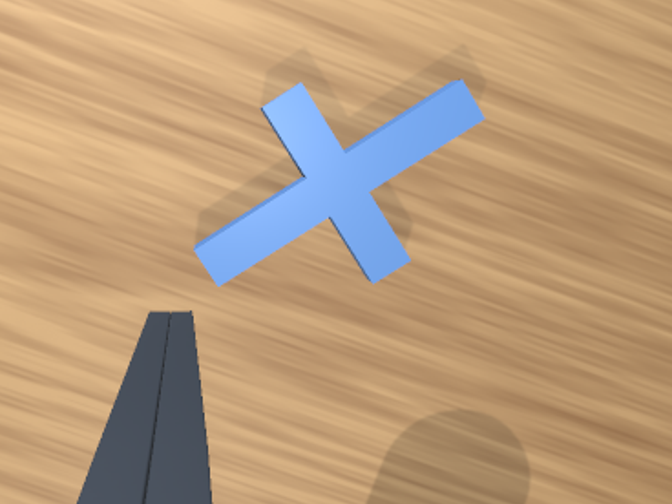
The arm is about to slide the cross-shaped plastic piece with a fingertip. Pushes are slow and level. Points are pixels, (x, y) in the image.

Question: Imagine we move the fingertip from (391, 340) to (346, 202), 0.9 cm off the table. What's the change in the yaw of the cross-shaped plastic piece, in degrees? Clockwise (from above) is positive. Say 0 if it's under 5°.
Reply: 0
